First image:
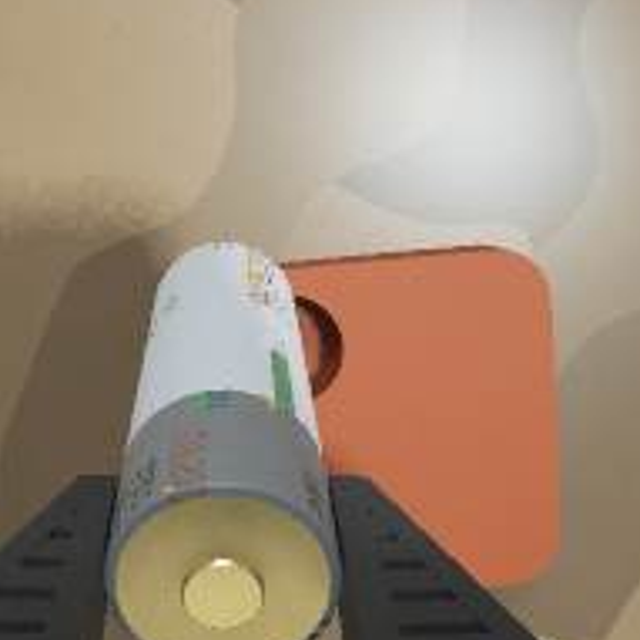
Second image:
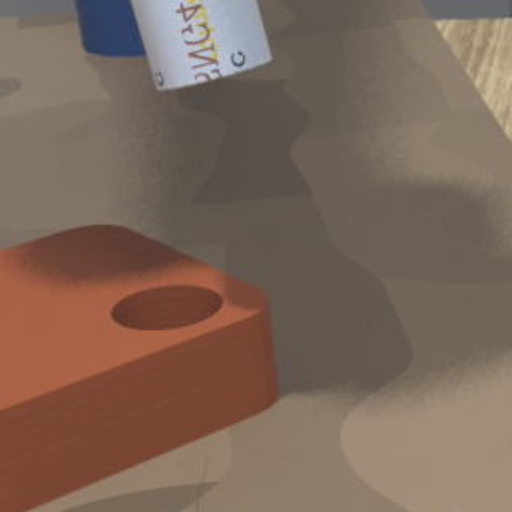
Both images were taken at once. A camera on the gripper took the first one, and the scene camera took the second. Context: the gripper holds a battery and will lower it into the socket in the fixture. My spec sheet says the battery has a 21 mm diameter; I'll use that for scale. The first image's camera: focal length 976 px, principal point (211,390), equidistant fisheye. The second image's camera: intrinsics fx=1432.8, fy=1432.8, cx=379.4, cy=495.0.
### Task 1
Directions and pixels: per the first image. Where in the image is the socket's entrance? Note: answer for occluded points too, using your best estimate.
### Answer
(288,350)
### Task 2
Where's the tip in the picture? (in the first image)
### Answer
(224,308)
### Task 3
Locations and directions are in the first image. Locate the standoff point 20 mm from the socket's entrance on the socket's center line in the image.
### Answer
(287,368)
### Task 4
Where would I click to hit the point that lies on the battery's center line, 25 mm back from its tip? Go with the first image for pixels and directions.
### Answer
(224,376)
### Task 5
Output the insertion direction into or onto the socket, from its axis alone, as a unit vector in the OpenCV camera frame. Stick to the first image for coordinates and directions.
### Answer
[0.08, -0.20, 0.98]
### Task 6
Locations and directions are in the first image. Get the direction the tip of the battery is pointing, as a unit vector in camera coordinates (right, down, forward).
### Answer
[0.01, -0.42, 0.91]
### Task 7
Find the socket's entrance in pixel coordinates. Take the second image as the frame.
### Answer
(167,307)
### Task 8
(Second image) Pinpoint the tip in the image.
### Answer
(215,76)
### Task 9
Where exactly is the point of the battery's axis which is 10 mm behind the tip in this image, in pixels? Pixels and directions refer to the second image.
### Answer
(199,18)
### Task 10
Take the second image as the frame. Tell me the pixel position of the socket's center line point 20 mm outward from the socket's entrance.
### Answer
(152,210)
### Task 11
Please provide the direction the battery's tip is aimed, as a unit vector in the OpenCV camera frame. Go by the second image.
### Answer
[0.24, 0.90, 0.36]
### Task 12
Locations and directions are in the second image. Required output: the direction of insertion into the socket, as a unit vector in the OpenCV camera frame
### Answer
[0.06, 0.85, 0.52]
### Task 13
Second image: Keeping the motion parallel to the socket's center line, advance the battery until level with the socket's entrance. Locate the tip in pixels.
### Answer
(243,315)
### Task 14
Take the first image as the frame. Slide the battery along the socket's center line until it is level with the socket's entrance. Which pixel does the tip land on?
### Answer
(240,281)
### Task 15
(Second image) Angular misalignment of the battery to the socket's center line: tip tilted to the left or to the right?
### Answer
Right
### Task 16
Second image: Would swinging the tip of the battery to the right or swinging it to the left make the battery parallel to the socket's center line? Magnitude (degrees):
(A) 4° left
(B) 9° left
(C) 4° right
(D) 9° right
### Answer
B
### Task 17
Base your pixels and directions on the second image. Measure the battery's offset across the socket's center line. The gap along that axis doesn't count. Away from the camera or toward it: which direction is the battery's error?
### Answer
Toward the camera.
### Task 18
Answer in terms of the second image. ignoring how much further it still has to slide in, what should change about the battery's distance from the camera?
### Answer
make it farther
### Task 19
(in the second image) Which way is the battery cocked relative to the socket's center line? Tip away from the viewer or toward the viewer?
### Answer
Toward
